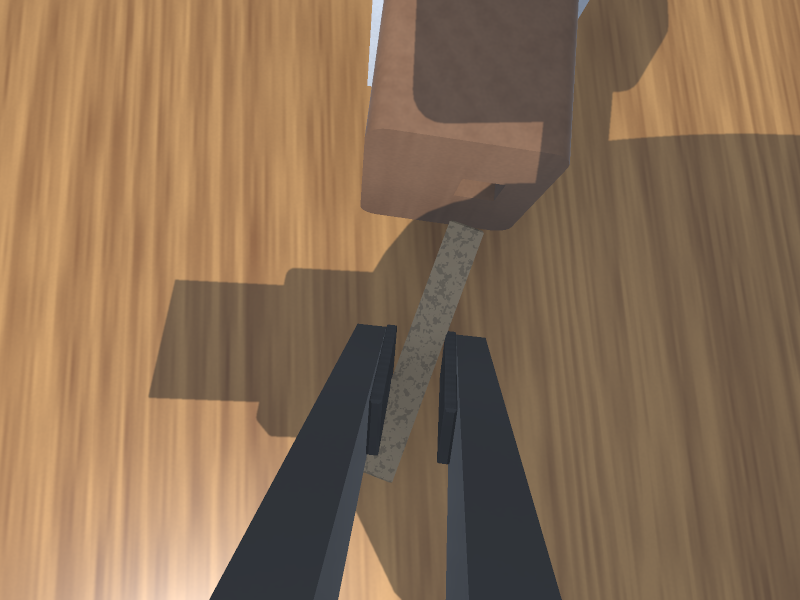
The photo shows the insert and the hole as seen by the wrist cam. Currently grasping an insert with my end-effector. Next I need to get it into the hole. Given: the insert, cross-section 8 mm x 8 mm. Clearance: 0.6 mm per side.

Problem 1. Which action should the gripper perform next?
Tilt the insert's tail end 15° to the right and 9° toward the viewer, pivoting on its tip. Twist it 7° clockwise, as seen from its tail end. Shift the insert 1.9 mm to the right and 9.4 mm toward the viewer. Then push it straight in.
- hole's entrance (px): (478, 190)
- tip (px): (466, 228)
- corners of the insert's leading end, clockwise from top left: (452, 220), (482, 230), (479, 235), (451, 225)
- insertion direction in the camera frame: [0.11, -0.97, 0.20]
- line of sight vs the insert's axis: 80°
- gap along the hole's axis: 5.4 mm
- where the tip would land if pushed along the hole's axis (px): (468, 206)
